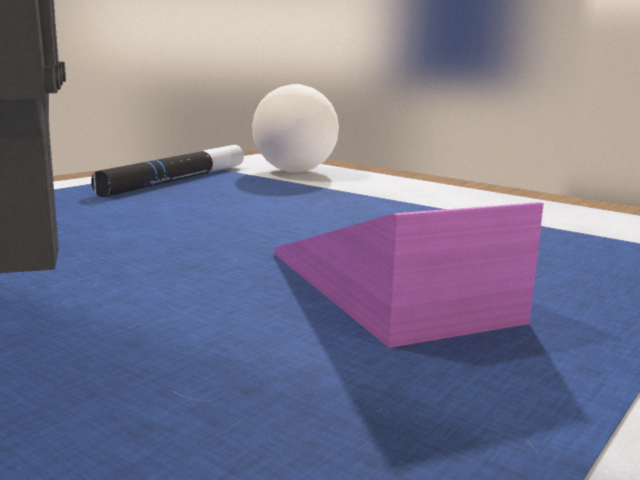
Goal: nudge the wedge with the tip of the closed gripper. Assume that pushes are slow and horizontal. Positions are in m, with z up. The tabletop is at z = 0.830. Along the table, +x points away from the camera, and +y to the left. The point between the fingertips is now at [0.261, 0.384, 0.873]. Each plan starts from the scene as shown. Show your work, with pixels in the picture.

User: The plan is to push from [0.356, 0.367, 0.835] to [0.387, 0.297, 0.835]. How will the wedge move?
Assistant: Center of mass: [406, 260]
Path: [189, 283] to [375, 263]
Looking along the push, its line passes 0.028 m left of the center of mass.
Pushing on the left turns it clockwise.
Answer: It slides, and turns clockwise by about 35° (seen from above).

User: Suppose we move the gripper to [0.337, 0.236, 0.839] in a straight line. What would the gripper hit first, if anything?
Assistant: Path of the gripper's tip: [17, 261] to [569, 301]
Height above the table: 0.043 m to 0.009 m
After 0.093 m, a finger hits the wedge at [394, 214].
Answer: The wedge

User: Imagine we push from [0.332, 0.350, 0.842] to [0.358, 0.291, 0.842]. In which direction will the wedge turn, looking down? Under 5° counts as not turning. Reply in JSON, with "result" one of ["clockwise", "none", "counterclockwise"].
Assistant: Center of mass: [406, 260]
Path: [225, 288] to [397, 268]
Looking along the push, its line passes 0.001 m right of the center of mass.
That leaves almost no lever to turn it.
Answer: {"result": "none"}
